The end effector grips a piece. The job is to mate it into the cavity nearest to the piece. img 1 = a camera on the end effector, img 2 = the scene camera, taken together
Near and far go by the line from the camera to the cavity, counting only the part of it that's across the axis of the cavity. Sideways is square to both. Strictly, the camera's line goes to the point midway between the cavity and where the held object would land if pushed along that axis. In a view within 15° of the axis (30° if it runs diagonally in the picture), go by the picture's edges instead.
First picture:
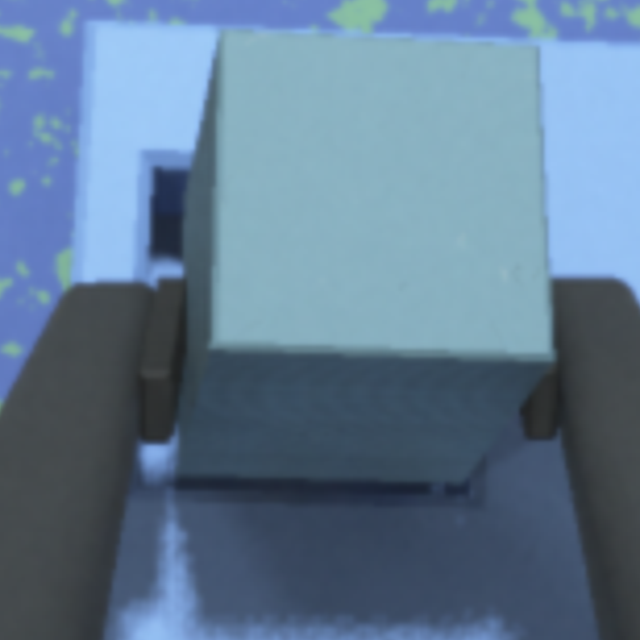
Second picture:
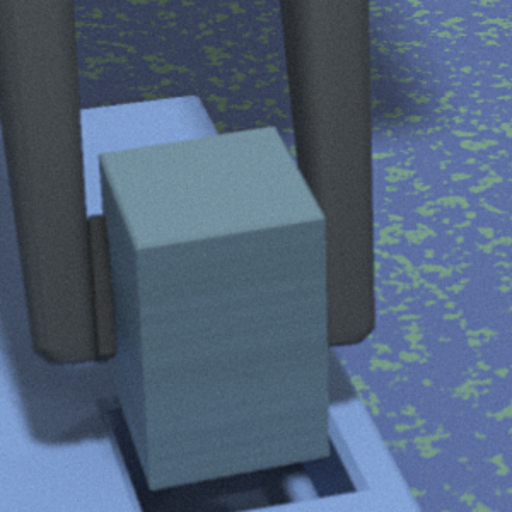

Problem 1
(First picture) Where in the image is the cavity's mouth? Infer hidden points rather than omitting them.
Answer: (308, 323)
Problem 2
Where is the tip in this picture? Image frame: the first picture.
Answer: (319, 338)
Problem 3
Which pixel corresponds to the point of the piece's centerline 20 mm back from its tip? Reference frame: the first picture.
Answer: (353, 258)
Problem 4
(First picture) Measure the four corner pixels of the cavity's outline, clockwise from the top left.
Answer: (152, 162), (465, 174), (472, 493), (138, 485)
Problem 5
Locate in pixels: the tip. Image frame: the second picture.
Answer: (218, 421)
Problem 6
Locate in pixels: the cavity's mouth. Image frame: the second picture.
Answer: (228, 443)
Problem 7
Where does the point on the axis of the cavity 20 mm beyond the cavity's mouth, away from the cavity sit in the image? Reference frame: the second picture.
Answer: (225, 305)
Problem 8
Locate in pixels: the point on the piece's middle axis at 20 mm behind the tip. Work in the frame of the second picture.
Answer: (213, 287)
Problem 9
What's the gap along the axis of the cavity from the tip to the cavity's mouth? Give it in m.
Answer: 0.0022 m
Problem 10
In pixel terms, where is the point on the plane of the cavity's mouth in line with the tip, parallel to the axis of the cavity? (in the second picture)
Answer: (219, 436)
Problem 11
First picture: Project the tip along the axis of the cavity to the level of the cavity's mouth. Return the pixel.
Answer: (316, 345)
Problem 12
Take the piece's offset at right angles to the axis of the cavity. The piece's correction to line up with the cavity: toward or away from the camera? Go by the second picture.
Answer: Toward
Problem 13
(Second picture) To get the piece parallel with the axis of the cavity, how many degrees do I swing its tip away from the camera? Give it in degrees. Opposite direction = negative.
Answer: -3
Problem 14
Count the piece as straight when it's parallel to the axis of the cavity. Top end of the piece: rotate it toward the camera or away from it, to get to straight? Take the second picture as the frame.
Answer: Away
